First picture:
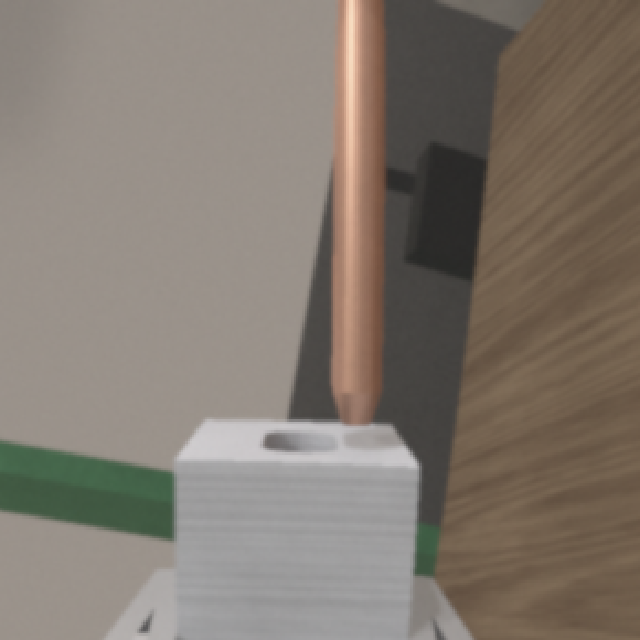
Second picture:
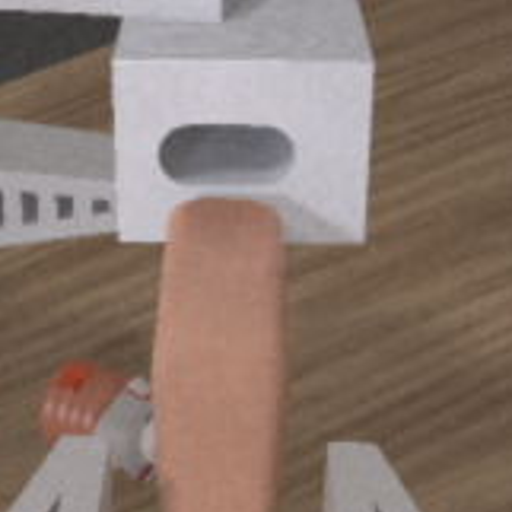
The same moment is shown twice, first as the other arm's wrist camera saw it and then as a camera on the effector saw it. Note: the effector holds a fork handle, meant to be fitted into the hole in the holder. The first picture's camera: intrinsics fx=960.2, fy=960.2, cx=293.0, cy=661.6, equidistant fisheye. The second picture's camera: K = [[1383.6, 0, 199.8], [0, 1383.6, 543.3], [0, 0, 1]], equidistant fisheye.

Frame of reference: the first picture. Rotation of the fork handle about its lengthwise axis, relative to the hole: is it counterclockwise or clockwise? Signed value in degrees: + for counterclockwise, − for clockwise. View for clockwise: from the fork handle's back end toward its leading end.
-1

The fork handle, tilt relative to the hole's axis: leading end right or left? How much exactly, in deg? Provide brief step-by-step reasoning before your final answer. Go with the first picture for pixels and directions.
Leading end at (355, 421)
30 mm back along its center line: (358, 167)
If it were straight, that would be at (364, 167)
The difference has a component of 5.7 px left
At about 8.8 px/mm, that's 5.7 / 8.8 = 0.6 mm
Its back end leans asin(0.6 / 30) = 1° that way, so its leading end points right
Final answer: Right, 1°
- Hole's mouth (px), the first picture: (299, 441)
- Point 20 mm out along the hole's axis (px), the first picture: (304, 272)
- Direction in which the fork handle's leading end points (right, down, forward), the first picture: [-0.01, 0.93, 0.37]
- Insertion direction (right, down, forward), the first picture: [-0.03, 0.93, 0.37]
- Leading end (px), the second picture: (224, 209)
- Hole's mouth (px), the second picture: (226, 155)
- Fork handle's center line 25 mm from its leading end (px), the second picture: (222, 298)
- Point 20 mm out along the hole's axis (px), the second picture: (225, 222)
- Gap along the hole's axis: 2.6 mm
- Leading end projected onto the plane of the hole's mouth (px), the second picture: (224, 200)
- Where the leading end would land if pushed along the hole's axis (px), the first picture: (354, 443)
